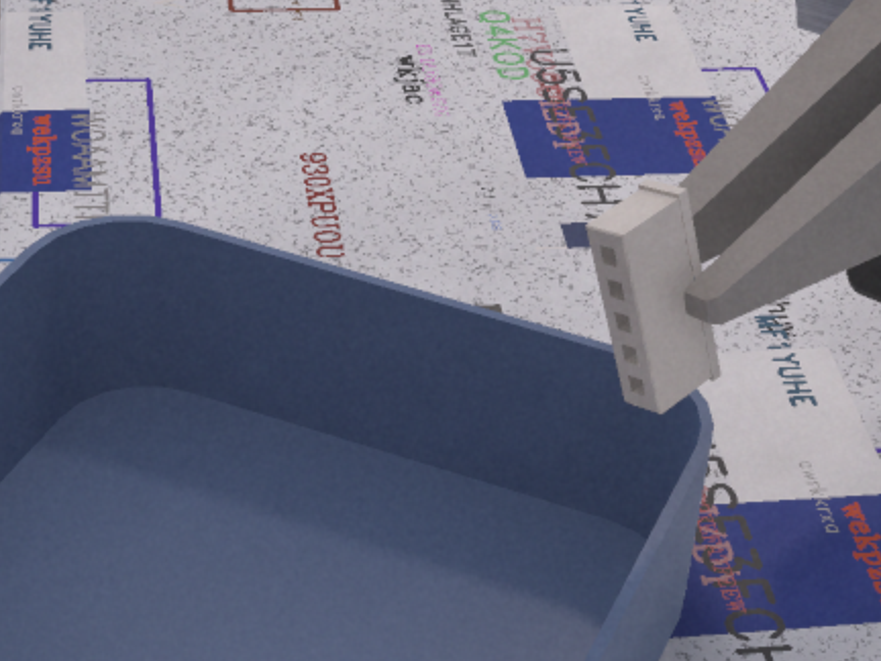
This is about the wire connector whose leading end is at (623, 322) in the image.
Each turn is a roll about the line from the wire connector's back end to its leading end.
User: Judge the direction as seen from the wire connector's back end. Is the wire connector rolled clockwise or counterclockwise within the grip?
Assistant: clockwise

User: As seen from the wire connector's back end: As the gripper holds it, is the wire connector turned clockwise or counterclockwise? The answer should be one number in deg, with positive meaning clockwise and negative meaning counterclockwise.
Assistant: 7
